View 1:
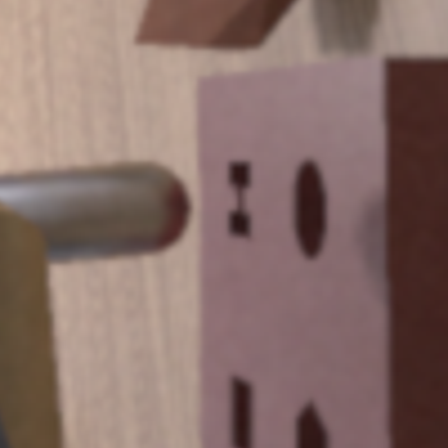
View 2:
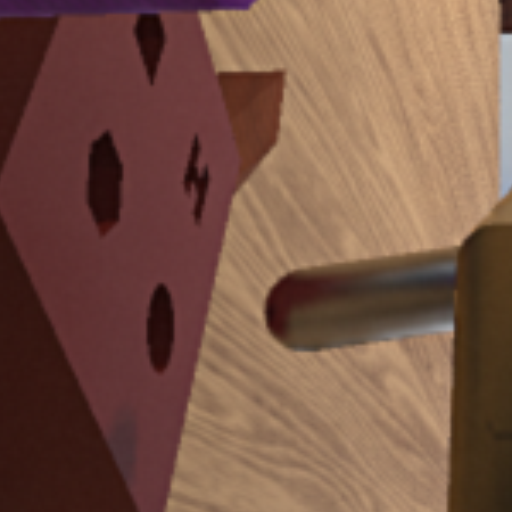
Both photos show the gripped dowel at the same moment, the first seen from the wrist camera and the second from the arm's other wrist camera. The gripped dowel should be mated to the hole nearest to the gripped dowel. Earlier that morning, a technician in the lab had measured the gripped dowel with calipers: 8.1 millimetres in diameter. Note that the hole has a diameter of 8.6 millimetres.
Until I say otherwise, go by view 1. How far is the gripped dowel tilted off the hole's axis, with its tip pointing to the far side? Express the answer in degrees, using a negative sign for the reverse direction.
-2
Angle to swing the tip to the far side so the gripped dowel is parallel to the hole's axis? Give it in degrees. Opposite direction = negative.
2
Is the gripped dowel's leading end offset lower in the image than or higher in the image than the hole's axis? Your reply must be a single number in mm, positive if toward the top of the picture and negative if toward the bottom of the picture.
0.4
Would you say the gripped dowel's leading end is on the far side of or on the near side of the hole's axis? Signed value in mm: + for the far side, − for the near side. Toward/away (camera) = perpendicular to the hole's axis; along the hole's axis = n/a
1.2
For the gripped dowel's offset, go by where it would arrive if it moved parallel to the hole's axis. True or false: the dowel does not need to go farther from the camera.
True
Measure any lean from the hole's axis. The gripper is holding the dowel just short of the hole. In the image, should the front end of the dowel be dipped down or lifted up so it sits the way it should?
down
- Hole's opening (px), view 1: (309, 209)
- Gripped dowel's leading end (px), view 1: (189, 203)
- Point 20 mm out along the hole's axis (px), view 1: (69, 206)
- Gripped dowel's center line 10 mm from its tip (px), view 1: (70, 214)
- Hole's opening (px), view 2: (161, 328)
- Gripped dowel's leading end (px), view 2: (266, 315)
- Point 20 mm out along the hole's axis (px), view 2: (373, 318)
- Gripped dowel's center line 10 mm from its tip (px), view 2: (368, 300)
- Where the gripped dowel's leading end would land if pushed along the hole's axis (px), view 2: (164, 320)
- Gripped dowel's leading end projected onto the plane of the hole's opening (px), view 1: (304, 204)
